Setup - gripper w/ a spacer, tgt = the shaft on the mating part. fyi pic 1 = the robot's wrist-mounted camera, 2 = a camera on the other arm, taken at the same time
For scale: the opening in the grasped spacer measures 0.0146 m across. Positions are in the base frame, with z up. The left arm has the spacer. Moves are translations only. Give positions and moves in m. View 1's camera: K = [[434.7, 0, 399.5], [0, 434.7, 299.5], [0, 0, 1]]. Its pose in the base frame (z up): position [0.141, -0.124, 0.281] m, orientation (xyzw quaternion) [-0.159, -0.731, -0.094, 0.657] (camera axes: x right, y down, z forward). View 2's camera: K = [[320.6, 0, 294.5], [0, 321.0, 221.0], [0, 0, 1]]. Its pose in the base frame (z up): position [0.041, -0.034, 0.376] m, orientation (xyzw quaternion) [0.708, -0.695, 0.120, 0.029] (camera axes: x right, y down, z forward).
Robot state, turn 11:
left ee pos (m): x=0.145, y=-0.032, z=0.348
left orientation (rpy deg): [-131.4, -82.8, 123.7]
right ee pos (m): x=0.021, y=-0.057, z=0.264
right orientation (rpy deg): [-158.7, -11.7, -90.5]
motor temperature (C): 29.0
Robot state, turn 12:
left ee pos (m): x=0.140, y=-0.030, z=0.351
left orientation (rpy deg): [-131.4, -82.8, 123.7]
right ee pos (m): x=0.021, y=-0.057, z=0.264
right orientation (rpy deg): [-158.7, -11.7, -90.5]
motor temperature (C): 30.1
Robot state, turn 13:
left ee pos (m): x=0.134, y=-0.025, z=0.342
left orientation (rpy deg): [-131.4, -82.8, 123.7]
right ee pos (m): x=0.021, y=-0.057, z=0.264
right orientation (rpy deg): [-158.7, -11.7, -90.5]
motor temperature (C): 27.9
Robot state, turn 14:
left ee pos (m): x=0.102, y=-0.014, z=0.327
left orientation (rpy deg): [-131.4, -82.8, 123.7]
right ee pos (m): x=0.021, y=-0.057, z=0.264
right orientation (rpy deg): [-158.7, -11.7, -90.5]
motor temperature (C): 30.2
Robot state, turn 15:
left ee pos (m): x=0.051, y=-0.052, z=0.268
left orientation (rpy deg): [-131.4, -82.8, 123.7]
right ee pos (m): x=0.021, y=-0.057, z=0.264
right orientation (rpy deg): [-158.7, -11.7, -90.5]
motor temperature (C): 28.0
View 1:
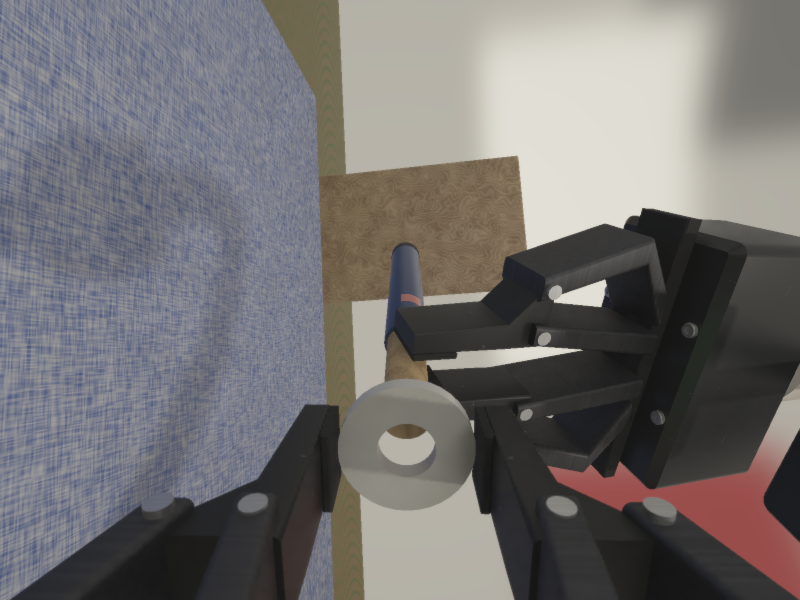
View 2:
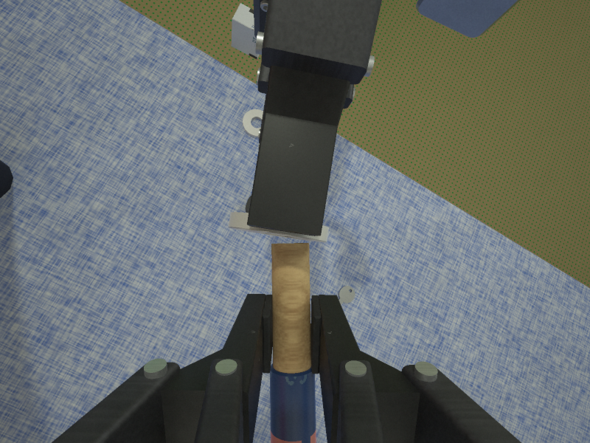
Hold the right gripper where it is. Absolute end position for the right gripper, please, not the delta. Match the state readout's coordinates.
x=0.021, y=-0.057, z=0.264
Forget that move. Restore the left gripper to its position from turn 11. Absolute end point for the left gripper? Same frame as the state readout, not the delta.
x=0.145, y=-0.032, z=0.348
